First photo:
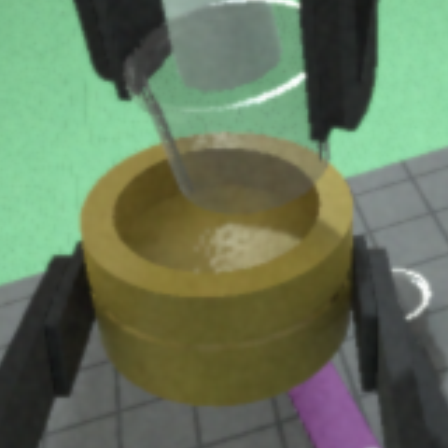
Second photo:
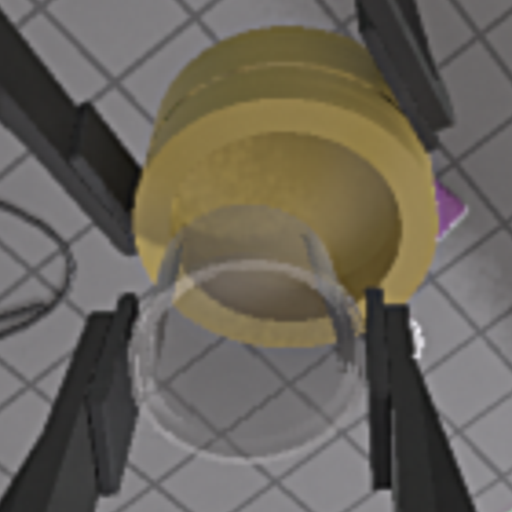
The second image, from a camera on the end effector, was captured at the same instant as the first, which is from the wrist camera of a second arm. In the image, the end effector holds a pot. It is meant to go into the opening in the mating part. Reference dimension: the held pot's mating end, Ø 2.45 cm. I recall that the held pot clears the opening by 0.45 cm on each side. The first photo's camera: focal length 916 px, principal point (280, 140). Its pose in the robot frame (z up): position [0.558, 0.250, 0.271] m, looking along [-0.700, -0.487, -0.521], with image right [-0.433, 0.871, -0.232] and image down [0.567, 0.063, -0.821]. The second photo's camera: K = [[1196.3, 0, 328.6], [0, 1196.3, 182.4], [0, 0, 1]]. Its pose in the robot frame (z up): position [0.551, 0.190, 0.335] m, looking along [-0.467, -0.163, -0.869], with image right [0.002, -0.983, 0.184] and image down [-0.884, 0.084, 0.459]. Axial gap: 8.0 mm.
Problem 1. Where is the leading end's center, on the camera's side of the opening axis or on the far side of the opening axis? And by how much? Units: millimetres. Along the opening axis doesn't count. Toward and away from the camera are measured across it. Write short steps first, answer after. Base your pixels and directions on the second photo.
The second photo: leading end at (245, 282), opening at (286, 231)
The first photo: leading end at (253, 161), opening at (216, 204)
Let g be the gap along the axis, d the offset away from the second photo's camera, and s the offset to the right in the second photo
s ≈ -5.2 mm
In the second photo it looks 7.4 mm out along the axis: 0.58 g + 0.82 d + 0.02 s = 7.4
In the first photo it looks 6.2 mm out along the axis: 0.81 g + 0.47 d + 0.36 s = 6.2
Solving: g = 7.9 mm, d = 3.6 mm
=> Far side, 3.6 mm
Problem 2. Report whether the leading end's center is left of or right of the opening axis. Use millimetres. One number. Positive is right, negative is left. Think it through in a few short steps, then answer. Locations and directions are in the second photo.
Leading end at (245, 282), opening at (286, 231)
Gap along the axis ≈ 8.0 mm
Pushed straight in, it lands at (248, 248)
Its miss has a component of 35.8 px left
Scale that way ≈ 6.88 px/mm
Offset = 35.8 / 6.88 = 5.2 mm
=> -5.2
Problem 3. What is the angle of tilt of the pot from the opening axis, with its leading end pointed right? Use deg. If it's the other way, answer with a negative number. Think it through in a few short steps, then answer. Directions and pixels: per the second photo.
Leading end at (245, 282)
20 mm back along its center line: (250, 362)
If it were straight, that would be at (236, 379)
The difference has a component of 12.5 px right
At about 7.95 px/mm, that's 12.5 / 7.95 = 1.6 mm
Its back end leans asin(1.6 / 20) = 5° that way, so its leading end points left
=> -5
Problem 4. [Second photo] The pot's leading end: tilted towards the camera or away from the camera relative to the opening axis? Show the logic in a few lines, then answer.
Leading end at (245, 282)
20 mm back along its center line: (250, 362)
If it were straight, that would be at (236, 379)
The difference has a component of 16.2 px towards the camera
At about 5.99 px/mm, that's 16.2 / 5.99 = 2.7 mm
Its back end leans asin(2.7 / 20) = 8° that way, so its leading end points away from the camera
=> Away
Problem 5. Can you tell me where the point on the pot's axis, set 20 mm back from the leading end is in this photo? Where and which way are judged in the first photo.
(227, 54)
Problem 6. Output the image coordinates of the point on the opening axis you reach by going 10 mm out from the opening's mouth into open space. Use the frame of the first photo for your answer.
(212, 153)
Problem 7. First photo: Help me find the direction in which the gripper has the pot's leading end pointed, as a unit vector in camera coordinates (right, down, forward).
[0.17, 0.79, 0.59]
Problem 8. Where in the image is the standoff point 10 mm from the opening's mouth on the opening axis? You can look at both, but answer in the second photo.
(283, 273)
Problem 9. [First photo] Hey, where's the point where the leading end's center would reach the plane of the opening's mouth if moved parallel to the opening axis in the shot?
(255, 202)
